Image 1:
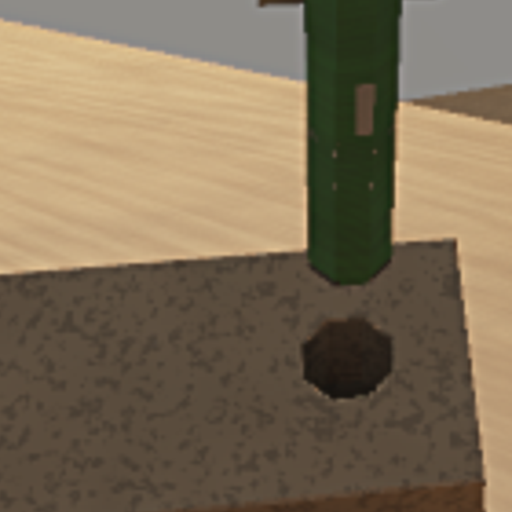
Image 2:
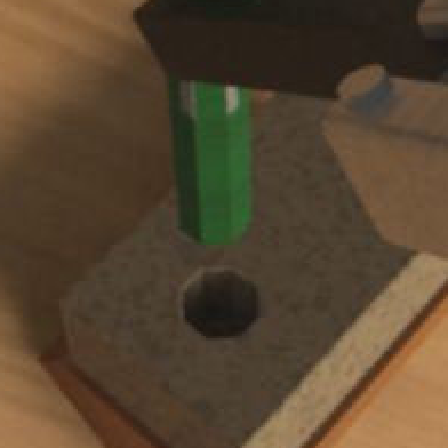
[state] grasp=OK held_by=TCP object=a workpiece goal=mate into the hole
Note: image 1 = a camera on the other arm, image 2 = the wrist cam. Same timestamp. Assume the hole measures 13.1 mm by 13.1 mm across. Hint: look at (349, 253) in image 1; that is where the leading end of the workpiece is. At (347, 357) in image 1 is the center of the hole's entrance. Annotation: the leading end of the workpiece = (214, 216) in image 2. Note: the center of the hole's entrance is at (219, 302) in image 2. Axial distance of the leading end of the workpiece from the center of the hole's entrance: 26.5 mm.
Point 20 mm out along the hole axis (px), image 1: (349, 280)
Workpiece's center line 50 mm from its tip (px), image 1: (352, 14)
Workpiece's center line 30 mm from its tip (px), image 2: (208, 100)
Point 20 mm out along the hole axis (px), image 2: (216, 239)
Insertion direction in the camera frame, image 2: [0.11, 0.70, 0.71]
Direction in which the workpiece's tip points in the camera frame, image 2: [0.11, 0.70, 0.71]
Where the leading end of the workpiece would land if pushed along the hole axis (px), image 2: (219, 302)
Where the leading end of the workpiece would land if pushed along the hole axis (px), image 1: (347, 358)

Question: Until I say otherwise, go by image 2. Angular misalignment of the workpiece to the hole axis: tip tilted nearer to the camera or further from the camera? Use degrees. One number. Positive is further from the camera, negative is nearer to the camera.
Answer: 0

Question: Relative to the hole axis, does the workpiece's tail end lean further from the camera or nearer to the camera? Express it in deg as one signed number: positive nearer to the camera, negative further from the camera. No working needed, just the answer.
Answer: 0
